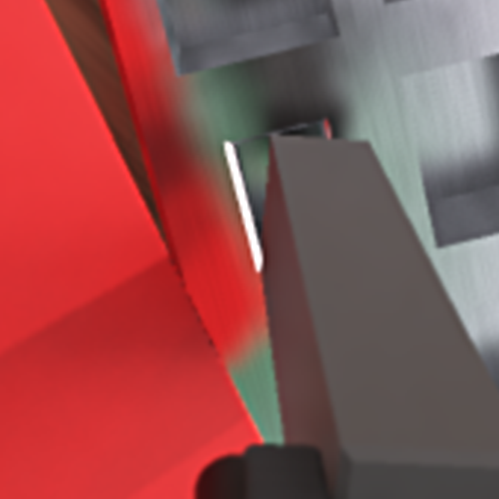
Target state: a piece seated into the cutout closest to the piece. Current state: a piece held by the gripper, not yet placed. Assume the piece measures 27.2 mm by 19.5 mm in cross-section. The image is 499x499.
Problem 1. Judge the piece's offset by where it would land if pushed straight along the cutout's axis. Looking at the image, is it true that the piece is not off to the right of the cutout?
No

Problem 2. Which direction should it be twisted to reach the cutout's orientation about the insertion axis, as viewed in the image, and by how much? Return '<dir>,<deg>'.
counterclockwise,18.3

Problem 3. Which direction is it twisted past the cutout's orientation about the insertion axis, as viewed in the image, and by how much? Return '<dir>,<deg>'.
clockwise,18.3

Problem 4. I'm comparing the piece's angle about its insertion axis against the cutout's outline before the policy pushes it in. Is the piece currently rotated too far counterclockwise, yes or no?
No.

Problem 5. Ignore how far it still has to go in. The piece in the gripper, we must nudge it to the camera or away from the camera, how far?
Away from the camera, 1.8 mm.

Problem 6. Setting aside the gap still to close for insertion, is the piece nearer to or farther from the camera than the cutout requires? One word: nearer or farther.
nearer

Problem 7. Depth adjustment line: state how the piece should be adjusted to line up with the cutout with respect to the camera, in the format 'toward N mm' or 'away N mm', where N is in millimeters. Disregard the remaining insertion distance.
away 1.8 mm
